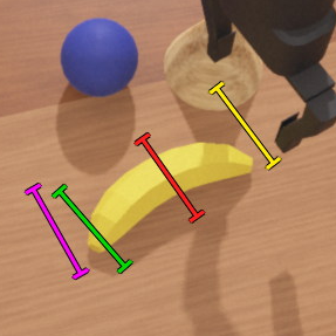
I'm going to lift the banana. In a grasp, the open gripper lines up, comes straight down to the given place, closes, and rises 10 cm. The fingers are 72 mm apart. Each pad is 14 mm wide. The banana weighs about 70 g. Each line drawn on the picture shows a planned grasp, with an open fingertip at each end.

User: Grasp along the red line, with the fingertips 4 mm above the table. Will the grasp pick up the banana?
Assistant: Yes
